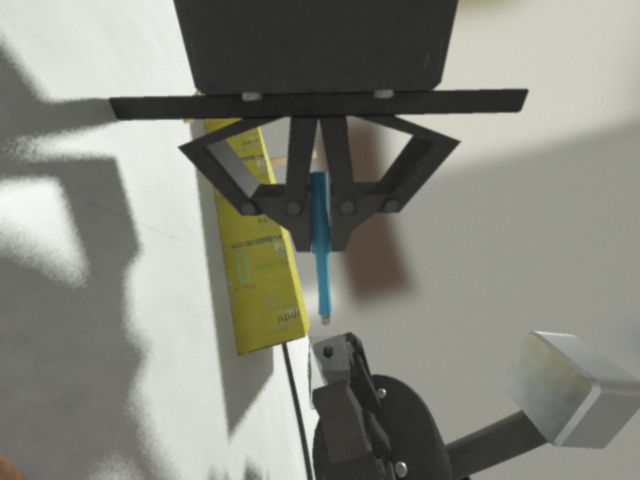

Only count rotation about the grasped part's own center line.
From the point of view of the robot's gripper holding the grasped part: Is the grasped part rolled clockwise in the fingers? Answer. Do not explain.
yes

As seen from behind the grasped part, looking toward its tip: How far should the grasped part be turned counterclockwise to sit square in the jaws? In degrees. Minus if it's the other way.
13.2
